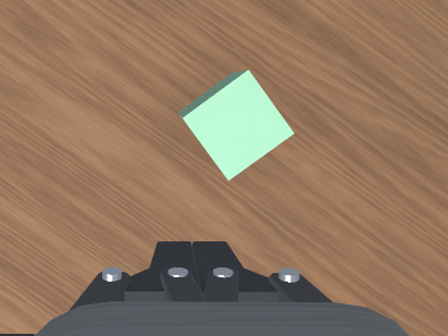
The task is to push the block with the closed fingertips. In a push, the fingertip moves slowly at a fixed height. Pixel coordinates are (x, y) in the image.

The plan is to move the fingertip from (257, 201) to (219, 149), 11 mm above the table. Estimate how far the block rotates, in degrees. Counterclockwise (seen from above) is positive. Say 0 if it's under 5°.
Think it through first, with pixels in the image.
In the image, it goes mostly up.
The center of mass is at (230, 121). Projected to the push's height, it's at (225, 119).
The push's line passes left of the center of mass.
Pushing up, left of the center of mass, turns it clockwise.
Answer: -33
